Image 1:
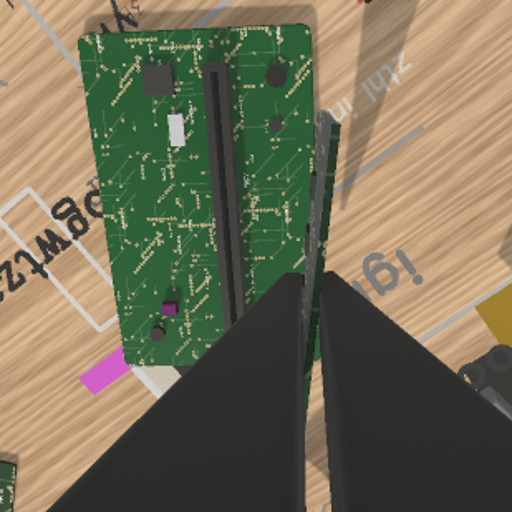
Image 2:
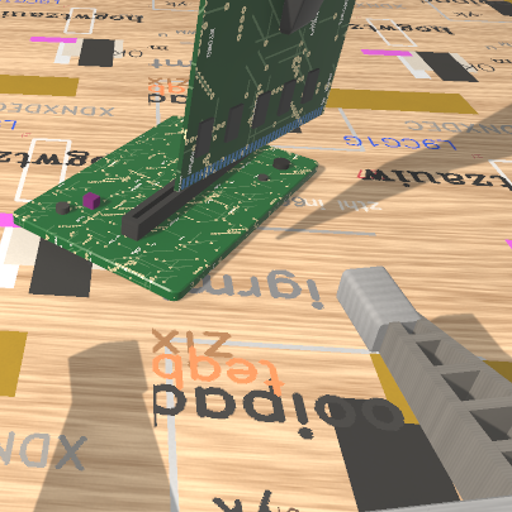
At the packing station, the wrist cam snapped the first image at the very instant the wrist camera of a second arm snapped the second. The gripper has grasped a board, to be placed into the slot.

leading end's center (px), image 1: (307, 259)
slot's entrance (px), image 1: (224, 207)
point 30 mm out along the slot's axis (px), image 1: (209, 227)
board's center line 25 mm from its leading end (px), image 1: (309, 286)
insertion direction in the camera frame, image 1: [0.03, -0.32, 0.95]
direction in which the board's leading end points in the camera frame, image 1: [0.01, -0.33, 0.94]
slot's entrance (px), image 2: (195, 172)
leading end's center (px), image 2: (256, 148)
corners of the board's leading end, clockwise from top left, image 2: (177, 188), (316, 114), (320, 115), (182, 190)
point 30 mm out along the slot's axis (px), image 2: (206, 97)
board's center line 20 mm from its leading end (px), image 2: (269, 90)
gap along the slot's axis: 23.6 mm
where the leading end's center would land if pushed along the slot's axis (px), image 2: (243, 209)
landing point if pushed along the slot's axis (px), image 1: (308, 240)
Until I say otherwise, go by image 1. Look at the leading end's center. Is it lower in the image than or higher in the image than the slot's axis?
lower
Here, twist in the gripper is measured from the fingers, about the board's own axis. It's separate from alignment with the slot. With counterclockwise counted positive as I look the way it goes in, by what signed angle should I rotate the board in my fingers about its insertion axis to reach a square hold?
8°
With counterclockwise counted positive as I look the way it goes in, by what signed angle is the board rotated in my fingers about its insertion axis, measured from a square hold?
-8°
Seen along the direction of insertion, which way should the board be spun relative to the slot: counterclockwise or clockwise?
It should be spun counterclockwise.
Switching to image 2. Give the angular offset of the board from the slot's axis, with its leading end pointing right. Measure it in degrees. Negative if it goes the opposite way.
-1
